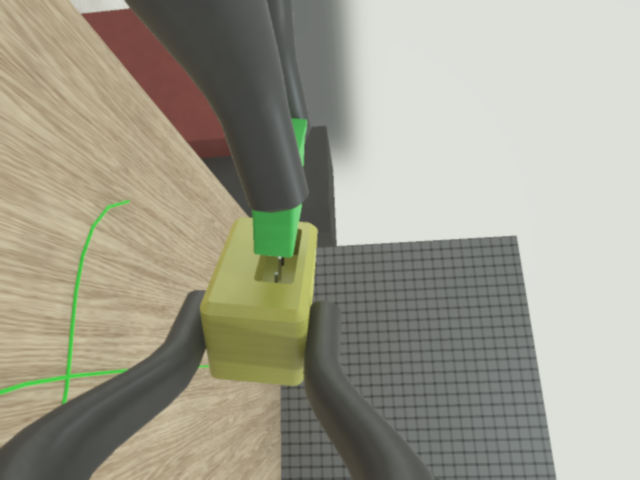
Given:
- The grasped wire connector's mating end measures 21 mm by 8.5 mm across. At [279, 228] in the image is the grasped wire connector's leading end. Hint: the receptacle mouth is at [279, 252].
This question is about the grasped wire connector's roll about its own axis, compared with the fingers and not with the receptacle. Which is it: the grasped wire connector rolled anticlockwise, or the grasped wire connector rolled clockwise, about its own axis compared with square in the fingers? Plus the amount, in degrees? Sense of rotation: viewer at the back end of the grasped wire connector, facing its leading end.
clockwise, 4°

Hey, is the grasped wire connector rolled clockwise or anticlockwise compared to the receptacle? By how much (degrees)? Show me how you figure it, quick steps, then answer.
Across its leading end, its midline runs from [261, 227] to [297, 230]
Matched to the receptacle, that would run from [261, 227] to [297, 230]
So it's rolled about 0°
Answer: 0°

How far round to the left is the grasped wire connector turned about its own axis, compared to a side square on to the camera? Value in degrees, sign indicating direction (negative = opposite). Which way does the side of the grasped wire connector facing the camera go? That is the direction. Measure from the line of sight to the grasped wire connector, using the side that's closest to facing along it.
+8

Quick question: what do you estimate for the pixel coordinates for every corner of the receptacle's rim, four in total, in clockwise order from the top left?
[268, 225], [302, 228], [293, 284], [253, 280]

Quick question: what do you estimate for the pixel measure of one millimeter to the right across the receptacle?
4.1

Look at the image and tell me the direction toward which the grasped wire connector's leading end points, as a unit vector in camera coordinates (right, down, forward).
[-0.06, 0.80, 0.60]

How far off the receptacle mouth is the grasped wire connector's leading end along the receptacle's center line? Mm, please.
7.1 mm

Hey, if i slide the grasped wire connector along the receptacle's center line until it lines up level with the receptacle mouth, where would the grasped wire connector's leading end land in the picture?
[279, 252]

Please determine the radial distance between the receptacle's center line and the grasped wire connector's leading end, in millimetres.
0.2 mm
